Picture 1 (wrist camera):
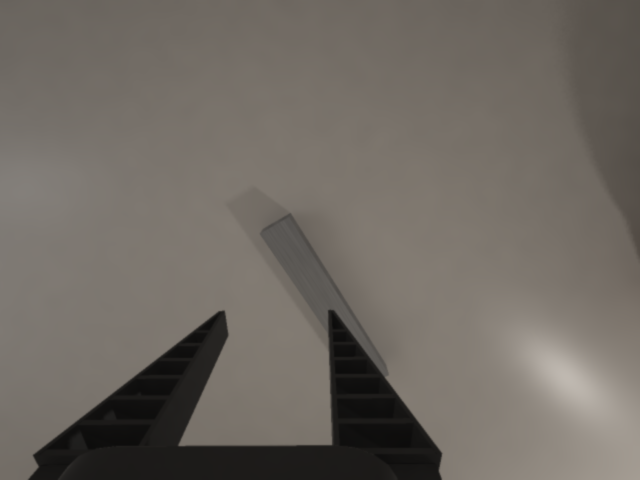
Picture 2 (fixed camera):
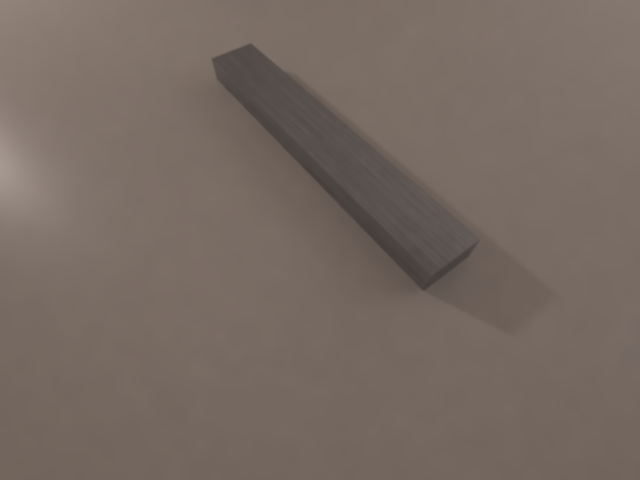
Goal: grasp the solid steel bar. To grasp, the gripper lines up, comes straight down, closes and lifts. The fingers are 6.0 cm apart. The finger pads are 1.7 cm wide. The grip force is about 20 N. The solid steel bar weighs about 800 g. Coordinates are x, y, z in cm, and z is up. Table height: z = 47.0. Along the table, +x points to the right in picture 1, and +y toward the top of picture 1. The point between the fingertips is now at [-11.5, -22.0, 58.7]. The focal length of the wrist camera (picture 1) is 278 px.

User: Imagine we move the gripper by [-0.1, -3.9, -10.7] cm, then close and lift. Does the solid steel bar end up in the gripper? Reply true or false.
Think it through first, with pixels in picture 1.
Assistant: Open fingertips: [264, 290] and [324, 289]
Their height above the table: 0.9 cm
Way in: a finger hits the solid steel bar at [324, 300].
Answer: false

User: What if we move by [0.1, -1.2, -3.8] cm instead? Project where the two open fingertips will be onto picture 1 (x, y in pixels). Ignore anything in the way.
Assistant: [246, 305] and [328, 304]

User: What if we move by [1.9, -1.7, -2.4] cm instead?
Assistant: [268, 322] and [354, 322]

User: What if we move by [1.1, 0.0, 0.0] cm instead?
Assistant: [245, 323] and [347, 322]

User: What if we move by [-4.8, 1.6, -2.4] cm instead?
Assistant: [162, 279] and [253, 279]

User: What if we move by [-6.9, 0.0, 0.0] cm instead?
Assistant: [111, 322] and [211, 322]

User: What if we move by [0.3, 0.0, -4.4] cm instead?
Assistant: [250, 286] and [331, 285]

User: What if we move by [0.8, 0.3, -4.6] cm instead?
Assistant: [256, 282] and [336, 281]

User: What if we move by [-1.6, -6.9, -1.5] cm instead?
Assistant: [222, 390] and [304, 390]
